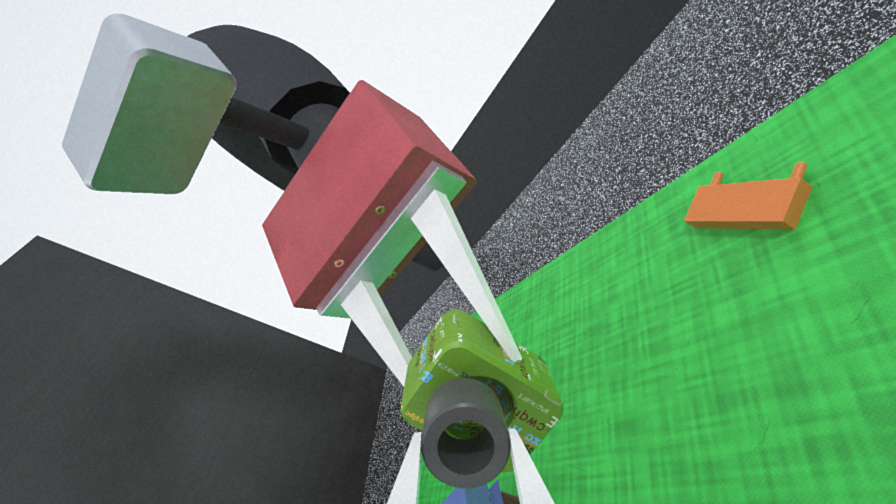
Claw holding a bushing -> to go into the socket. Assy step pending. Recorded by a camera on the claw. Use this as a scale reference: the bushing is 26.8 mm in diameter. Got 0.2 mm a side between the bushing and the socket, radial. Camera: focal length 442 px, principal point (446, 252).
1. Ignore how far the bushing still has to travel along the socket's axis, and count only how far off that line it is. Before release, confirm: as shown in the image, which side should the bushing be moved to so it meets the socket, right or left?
Right
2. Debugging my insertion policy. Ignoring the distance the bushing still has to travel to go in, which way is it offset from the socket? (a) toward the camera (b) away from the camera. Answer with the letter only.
a
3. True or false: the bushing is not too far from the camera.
True
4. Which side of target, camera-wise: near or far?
Near.
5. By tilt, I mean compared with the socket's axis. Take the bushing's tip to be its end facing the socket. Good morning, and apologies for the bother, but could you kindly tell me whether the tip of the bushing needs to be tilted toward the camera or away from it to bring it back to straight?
Toward
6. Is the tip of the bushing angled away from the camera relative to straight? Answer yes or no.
yes
